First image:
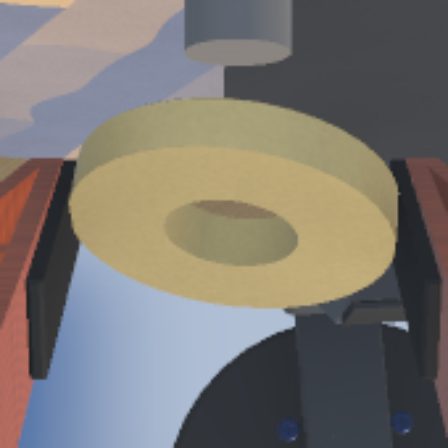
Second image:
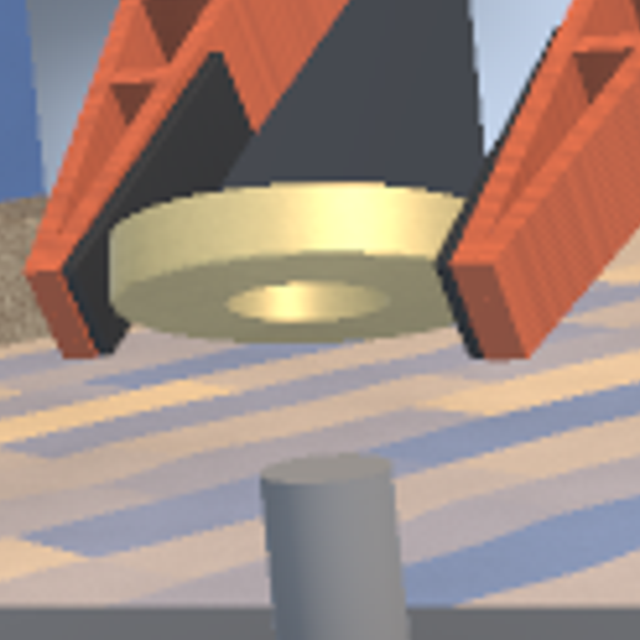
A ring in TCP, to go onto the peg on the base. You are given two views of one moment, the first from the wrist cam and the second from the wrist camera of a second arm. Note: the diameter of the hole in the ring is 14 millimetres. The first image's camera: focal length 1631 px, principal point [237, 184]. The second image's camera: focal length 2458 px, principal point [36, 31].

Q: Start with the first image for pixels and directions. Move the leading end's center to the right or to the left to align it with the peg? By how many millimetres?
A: 0 mm
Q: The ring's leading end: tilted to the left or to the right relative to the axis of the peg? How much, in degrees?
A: Right, 6.9 degrees
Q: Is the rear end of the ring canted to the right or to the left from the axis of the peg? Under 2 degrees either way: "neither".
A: Left
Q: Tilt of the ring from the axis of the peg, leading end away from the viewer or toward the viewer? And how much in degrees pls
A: Away, 20.3 degrees
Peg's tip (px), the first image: [237, 52]
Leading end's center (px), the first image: [237, 186]
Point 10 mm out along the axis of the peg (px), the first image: [237, 144]
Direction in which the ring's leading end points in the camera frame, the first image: [0.12, -0.86, 0.50]
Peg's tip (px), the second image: [325, 468]
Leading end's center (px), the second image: [308, 302]
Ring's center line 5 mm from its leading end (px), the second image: [306, 246]
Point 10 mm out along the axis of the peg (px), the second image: [314, 353]
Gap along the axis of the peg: 14 mm
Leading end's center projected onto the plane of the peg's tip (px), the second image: [324, 468]
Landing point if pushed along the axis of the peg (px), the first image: [237, 53]
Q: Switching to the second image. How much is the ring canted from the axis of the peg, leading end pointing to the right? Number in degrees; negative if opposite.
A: -3.4
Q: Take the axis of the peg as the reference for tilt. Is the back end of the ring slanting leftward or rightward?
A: It slants rightward.
